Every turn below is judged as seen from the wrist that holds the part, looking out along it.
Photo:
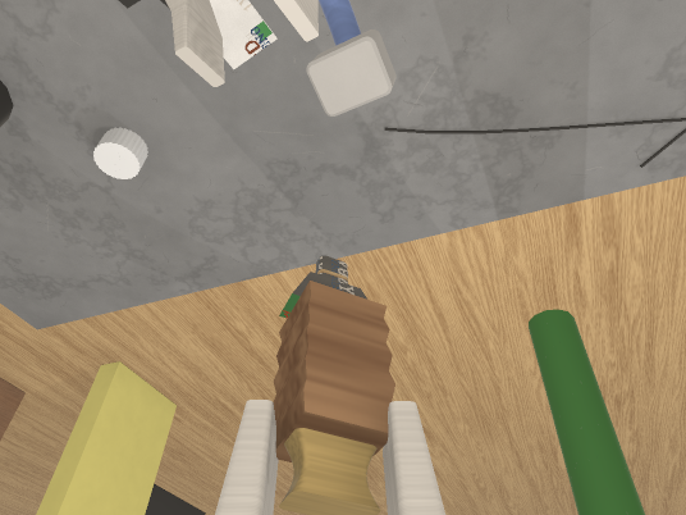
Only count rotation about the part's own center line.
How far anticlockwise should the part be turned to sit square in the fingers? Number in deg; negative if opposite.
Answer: 24.4
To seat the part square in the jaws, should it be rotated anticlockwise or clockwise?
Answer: Anticlockwise
